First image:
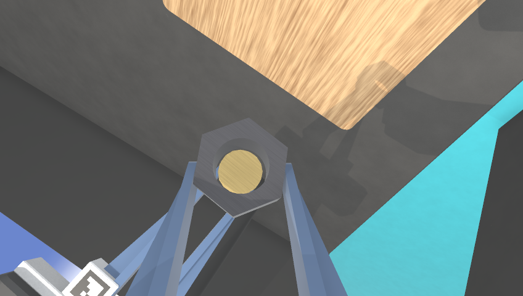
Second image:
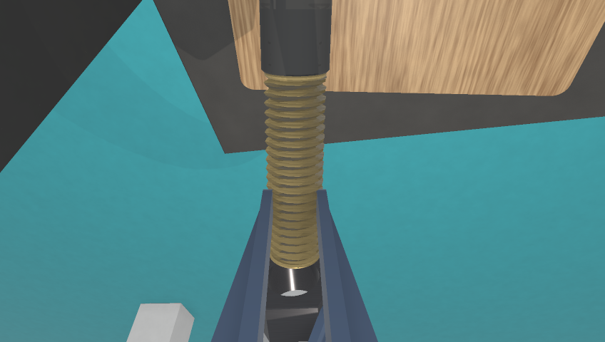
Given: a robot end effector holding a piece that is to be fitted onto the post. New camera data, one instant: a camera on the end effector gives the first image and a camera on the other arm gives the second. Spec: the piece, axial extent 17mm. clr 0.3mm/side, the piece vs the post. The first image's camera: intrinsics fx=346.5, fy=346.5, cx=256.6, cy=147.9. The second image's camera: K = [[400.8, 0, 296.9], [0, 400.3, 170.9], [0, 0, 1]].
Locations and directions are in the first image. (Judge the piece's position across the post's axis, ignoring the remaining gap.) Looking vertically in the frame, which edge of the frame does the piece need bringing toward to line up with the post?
The top edge
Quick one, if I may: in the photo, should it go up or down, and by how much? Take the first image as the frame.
Up, 1.2 mm
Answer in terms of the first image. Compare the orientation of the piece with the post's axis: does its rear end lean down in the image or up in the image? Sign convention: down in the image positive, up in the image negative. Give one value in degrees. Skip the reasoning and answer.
-6
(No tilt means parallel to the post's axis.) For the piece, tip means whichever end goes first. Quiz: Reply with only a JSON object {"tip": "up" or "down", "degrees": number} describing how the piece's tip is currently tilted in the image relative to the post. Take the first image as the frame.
{"tip": "down", "degrees": 6}
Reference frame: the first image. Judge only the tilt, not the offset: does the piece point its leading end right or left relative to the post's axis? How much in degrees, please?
Right, 1°
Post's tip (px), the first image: (240, 171)
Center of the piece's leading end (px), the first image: (241, 172)
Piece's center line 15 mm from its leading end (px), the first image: (241, 166)
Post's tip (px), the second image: (294, 253)
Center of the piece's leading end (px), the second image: (292, 276)
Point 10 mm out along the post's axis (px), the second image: (294, 275)
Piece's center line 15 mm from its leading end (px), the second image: (295, 304)
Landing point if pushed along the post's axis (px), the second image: (292, 255)
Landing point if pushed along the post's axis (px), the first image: (240, 174)
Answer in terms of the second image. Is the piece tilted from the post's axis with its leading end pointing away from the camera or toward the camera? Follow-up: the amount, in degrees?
Toward, 4°
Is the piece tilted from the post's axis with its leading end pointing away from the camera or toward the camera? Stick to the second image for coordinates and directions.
Toward
